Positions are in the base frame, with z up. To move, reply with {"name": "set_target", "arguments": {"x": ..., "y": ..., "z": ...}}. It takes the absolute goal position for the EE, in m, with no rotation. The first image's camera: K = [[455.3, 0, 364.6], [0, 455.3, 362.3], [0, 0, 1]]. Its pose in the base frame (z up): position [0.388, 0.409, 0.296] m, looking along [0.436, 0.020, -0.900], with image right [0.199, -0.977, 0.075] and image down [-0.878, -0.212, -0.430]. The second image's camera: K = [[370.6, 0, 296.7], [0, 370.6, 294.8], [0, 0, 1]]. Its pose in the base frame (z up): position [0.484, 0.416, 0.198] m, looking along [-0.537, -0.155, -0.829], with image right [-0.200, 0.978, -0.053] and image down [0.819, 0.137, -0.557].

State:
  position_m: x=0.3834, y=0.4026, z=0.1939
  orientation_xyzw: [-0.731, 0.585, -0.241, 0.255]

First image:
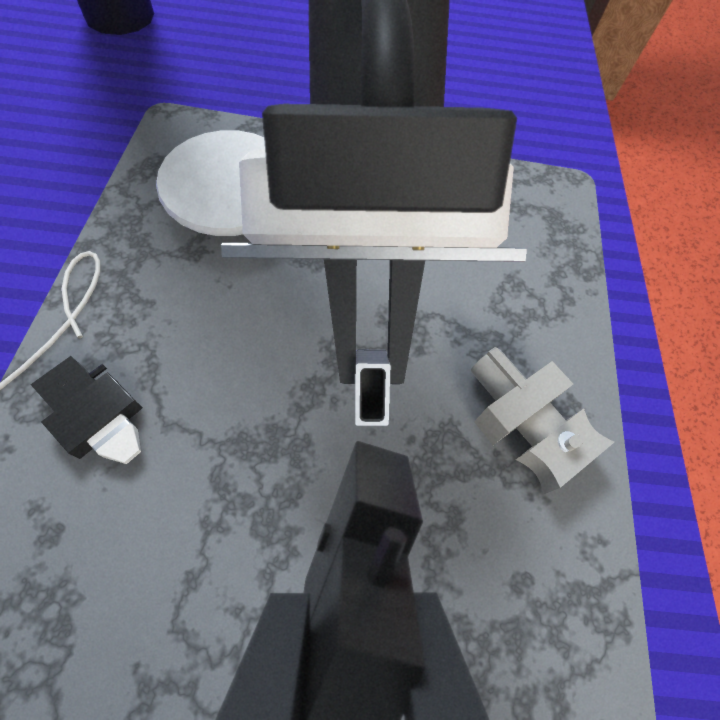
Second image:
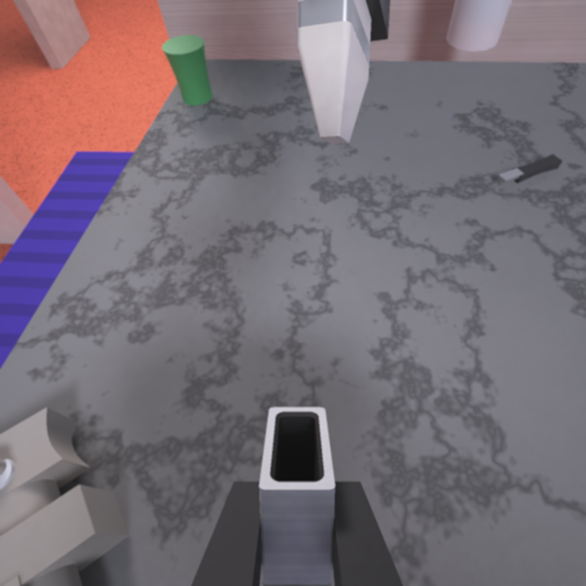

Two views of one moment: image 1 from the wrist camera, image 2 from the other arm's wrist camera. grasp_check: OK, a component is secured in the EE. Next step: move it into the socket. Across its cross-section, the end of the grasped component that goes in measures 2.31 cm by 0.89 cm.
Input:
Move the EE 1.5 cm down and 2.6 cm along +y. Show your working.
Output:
Now at x=0.3834, y=0.4026, z=0.1939
Move by x=0.0000, y=0.0260, z=-0.0150
x: 0.3834 + 0.0000 = 0.3834
y: 0.4026 + 0.0260 = 0.4286
z: 0.1939 - 0.0150 = 0.1789
=> {"name": "set_target", "arguments": {"x": 0.3834, "y": 0.4286, "z": 0.1789}}
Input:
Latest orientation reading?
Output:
[-0.731, 0.585, -0.241, 0.255]
